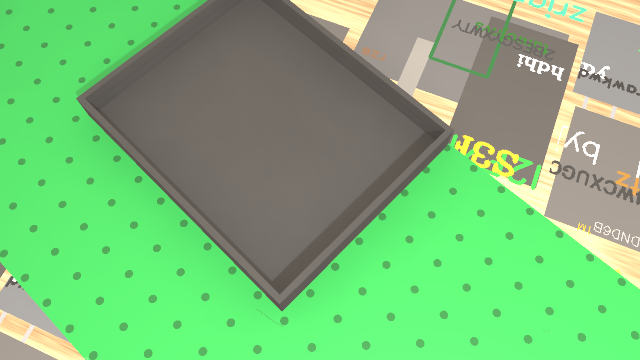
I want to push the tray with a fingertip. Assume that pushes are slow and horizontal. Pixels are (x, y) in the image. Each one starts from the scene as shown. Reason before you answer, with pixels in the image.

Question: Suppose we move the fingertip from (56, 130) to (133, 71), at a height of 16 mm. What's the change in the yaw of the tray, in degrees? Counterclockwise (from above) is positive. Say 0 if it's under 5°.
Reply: Center of mass: (265, 126)
Looking along the push, its line passes 90 mm left of the center of mass.
Pushing on the left turns it clockwise.
Answer: -17

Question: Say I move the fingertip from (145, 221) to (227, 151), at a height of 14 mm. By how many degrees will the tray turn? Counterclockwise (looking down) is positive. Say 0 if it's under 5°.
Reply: Center of mass: (265, 126)
The line of the push goes through the center of mass.
That leaves almost no lever to turn it.
Answer: 0

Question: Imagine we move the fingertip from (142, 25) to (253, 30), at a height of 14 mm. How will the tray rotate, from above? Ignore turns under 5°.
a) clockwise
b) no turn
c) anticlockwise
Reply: Center of mass: (265, 126)
Looking along the push, its line passes 72 mm left of the center of mass.
Pushing on the left turns it clockwise.
Answer: a

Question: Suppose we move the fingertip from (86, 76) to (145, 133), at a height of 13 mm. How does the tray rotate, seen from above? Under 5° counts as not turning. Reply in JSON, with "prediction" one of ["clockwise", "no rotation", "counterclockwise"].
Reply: Center of mass: (265, 126)
Looking along the push, its line passes 61 mm right of the center of mass.
Pushing on the right turns it counterclockwise.
Answer: {"prediction": "counterclockwise"}

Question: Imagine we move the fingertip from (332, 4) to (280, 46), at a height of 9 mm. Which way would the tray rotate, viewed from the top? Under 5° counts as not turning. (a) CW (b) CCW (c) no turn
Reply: Center of mass: (265, 126)
Looking along the push, its line passes 37 mm right of the center of mass.
Pushing on the right turns it counterclockwise.
Answer: b

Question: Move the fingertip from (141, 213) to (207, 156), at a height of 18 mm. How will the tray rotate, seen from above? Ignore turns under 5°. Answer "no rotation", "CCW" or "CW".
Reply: Center of mass: (265, 126)
Looking along the push, its line passes 4 mm left of the center of mass.
That leaves almost no lever to turn it.
Answer: no rotation

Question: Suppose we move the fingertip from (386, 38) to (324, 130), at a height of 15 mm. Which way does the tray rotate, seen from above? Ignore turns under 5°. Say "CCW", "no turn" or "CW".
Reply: Center of mass: (265, 126)
Looking along the push, its line passes 38 mm left of the center of mass.
Pushing on the left turns it clockwise.
Answer: CW

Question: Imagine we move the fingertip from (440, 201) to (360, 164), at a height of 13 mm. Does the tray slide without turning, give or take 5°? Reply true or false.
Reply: Center of mass: (265, 126)
Looking along the push, its line passes 1 mm right of the center of mass.
That leaves almost no lever to turn it.
Answer: true
